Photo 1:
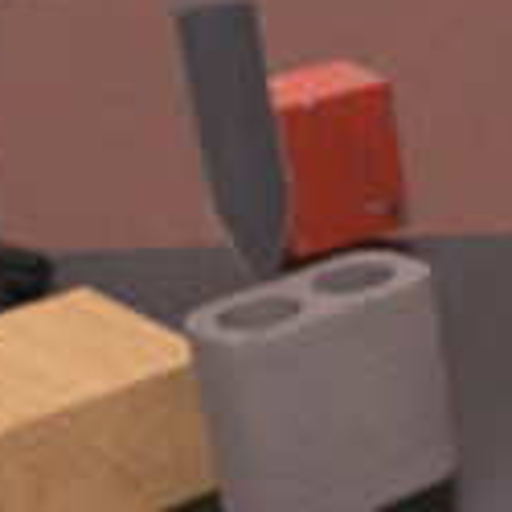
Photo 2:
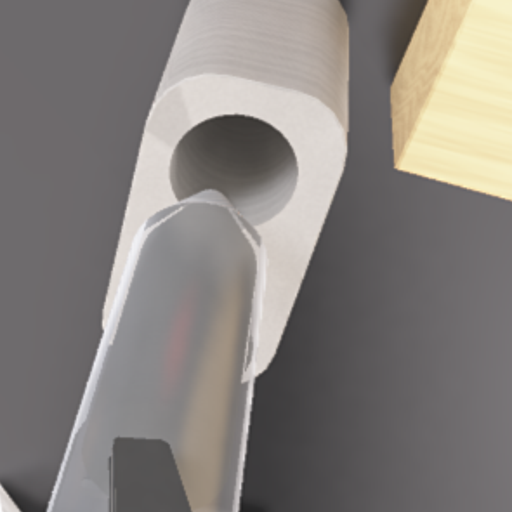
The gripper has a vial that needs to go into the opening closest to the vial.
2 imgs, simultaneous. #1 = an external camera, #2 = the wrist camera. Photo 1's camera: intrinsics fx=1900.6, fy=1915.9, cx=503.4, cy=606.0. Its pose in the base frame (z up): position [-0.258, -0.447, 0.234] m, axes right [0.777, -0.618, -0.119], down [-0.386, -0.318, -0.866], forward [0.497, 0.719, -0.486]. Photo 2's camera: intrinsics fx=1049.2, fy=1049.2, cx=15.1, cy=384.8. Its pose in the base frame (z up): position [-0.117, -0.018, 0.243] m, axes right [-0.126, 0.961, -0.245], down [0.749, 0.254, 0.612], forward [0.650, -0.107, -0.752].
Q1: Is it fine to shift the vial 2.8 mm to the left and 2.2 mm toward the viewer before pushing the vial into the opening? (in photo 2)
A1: No. That move goes the wrong way. Move the vial 2.8 mm to the right and 2.2 mm toward the viewer. Then push it straight in.
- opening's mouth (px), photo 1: (259,313)
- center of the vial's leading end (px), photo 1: (266,282)
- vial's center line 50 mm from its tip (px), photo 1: (230,95)
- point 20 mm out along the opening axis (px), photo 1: (245,242)
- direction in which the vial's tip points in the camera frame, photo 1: [0.12, 0.87, 0.49]
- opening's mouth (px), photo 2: (232,173)
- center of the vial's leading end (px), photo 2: (210,203)
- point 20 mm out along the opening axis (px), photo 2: (222,226)
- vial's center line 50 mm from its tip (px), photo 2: (175,366)
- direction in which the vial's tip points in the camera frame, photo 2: [0.25, -0.61, 0.75]
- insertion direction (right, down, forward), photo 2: [0.25, -0.61, 0.75]
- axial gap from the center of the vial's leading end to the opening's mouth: 8.7 mm
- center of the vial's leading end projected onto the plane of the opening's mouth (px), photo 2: (215,181)
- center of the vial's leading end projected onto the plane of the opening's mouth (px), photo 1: (271,312)
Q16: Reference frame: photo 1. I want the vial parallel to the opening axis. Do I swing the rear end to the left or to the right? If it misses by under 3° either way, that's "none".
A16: none
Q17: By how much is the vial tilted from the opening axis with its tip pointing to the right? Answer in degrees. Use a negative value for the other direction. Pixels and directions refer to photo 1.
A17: 0.0
